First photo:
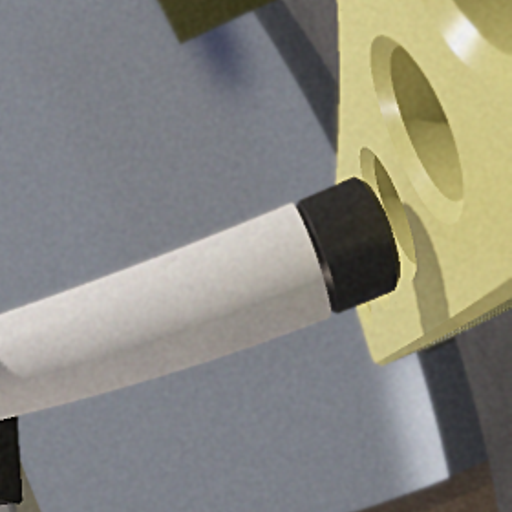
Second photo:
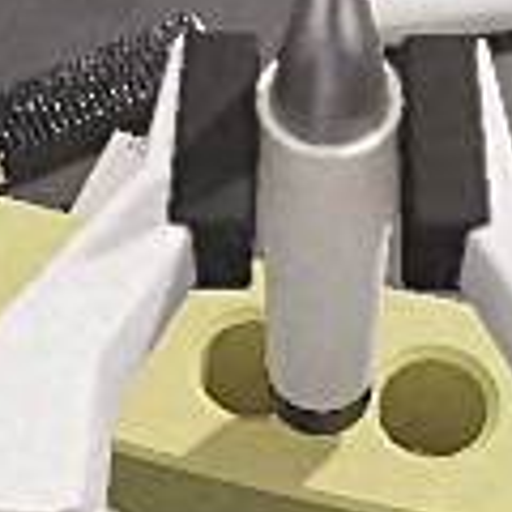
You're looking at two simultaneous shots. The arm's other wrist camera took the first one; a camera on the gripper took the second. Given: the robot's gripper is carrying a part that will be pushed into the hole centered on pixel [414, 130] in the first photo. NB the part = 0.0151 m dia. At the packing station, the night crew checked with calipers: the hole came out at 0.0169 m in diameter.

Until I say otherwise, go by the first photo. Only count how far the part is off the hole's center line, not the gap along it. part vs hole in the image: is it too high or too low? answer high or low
low
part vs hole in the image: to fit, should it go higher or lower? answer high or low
high
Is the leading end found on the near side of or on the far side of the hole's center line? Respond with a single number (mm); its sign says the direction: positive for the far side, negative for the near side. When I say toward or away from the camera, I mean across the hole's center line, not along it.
15
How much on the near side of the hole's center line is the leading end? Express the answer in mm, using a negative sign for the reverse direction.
-15
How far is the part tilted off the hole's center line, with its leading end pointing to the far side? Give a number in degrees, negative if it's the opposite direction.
0.0
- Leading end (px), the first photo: (380, 230)
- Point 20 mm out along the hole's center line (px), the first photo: (250, 202)
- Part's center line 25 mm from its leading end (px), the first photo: (205, 300)
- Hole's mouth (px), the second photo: (433, 402)
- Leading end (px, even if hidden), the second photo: (320, 392)
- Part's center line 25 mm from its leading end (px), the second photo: (323, 312)
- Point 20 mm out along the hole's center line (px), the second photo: (445, 342)
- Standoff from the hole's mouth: 5 mm
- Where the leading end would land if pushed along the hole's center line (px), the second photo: (319, 405)
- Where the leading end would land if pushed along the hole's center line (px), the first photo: (411, 217)
